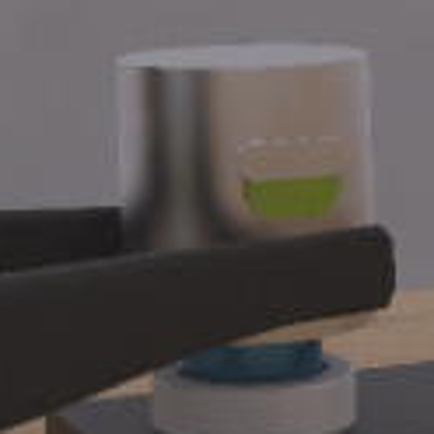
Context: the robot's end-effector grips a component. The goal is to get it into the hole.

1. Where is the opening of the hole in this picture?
(252, 367)
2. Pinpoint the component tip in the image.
(252, 365)
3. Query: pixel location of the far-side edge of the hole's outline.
(251, 351)
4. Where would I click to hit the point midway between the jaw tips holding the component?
(305, 246)
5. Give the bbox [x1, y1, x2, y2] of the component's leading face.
[186, 351, 319, 381]
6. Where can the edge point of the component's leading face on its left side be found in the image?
(185, 367)
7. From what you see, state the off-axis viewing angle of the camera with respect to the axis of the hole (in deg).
77 degrees
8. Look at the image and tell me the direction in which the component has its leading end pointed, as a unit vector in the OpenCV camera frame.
[0.03, 1.00, -0.06]
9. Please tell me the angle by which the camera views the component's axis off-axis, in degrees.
77 degrees
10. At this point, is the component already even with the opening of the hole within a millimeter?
Yes
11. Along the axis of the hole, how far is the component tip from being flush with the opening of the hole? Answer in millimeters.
0.2 mm
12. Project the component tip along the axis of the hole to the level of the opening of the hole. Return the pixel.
(252, 367)
